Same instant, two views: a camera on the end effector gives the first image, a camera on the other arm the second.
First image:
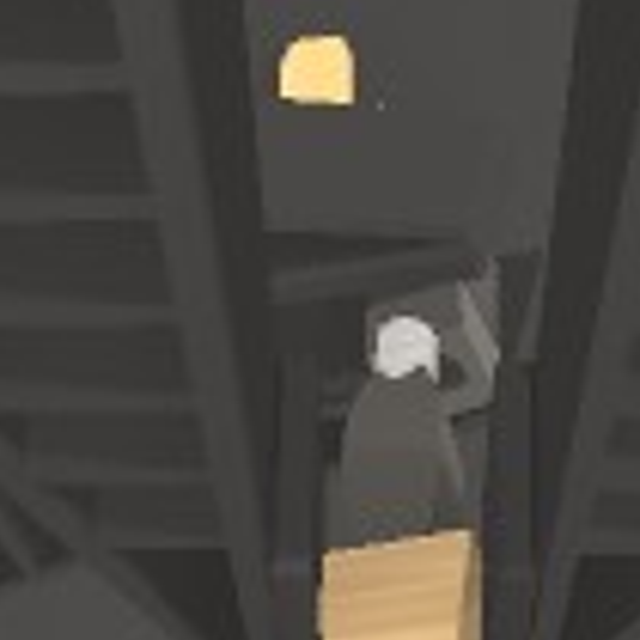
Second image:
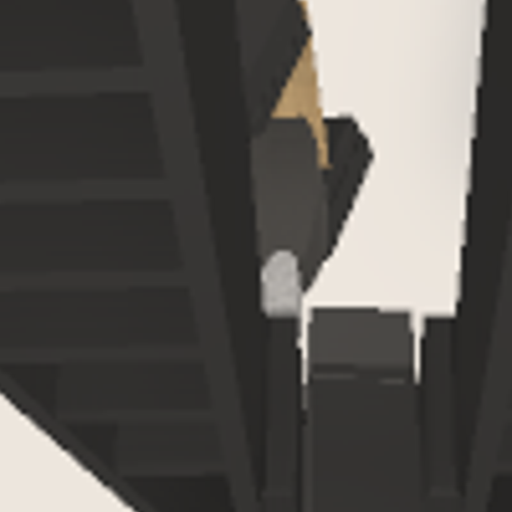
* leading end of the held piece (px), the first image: (406,339)
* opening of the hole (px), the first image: (433,378)
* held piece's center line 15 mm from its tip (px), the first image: (404,476)
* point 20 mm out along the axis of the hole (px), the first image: (434,564)
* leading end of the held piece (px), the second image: (283,324)
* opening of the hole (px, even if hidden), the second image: (357,342)
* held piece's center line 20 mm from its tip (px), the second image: (287,163)
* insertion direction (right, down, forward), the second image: [0.02, 0.82, -0.57]
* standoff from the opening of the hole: 2 mm
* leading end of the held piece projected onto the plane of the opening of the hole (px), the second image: (283,342)
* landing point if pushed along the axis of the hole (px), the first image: (406,323)
